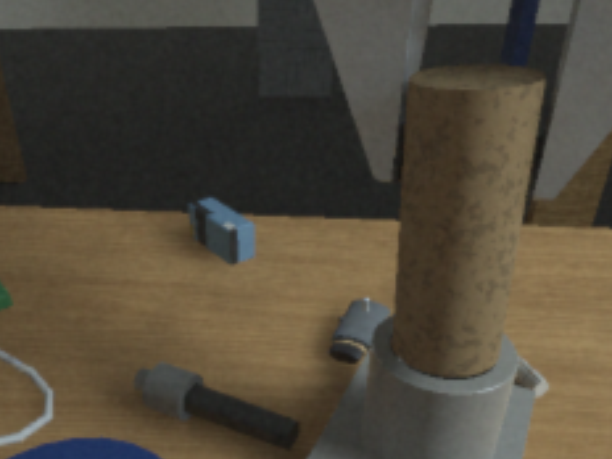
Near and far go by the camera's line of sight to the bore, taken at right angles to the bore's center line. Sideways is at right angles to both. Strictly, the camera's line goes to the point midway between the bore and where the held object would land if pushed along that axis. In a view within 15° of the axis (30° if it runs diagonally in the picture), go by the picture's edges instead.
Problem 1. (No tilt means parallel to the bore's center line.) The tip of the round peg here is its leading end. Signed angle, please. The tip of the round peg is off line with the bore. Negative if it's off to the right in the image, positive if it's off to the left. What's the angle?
-3°
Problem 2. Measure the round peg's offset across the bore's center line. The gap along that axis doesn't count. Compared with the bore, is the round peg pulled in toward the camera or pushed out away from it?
Pulled in
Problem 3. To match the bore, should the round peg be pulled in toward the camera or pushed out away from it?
Pushed out
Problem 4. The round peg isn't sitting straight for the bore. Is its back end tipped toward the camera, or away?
Away
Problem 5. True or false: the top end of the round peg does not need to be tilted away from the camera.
True
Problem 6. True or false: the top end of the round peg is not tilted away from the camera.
False
